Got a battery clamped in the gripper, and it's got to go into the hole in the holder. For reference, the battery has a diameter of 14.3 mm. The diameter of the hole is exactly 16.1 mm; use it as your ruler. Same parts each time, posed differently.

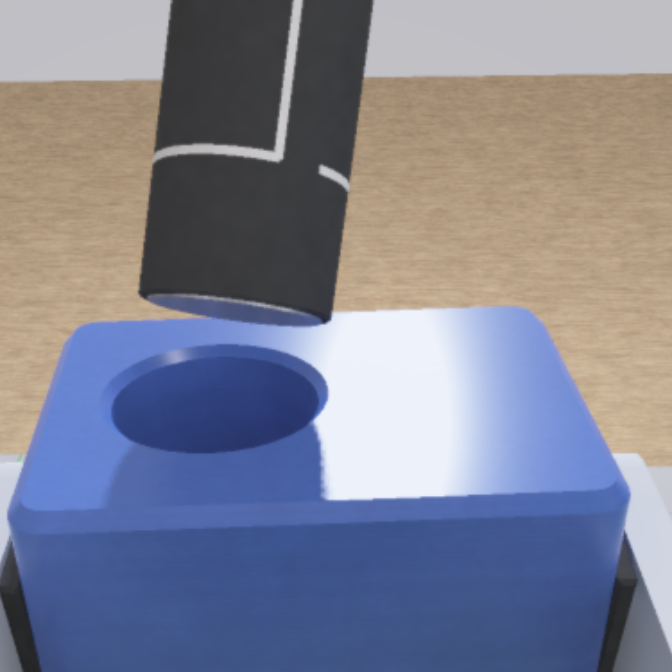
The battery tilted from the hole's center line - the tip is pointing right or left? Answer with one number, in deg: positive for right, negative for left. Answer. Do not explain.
-11.1
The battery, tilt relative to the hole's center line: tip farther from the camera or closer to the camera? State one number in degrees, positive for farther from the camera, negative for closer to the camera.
-29.4
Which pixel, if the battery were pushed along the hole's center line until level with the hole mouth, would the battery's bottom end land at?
[239, 392]

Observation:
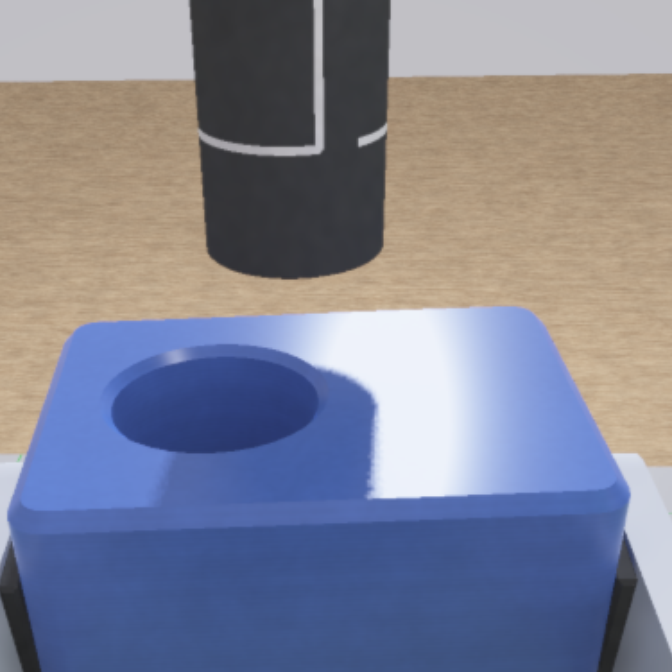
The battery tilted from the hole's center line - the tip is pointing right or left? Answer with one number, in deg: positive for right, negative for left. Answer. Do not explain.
-0.3
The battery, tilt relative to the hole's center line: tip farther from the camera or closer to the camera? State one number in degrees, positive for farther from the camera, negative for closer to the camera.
-0.1
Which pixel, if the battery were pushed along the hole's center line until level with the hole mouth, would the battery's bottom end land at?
[297, 332]

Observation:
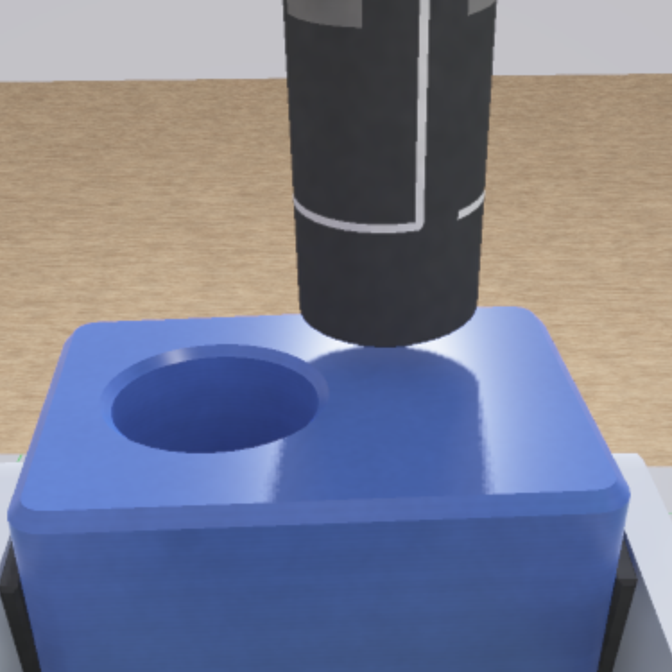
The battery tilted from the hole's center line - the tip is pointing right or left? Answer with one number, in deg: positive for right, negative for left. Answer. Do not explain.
1.5
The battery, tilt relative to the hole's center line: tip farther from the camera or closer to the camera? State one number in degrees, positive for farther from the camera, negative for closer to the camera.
3.7
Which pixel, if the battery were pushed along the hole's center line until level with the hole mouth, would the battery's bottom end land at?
[386, 345]
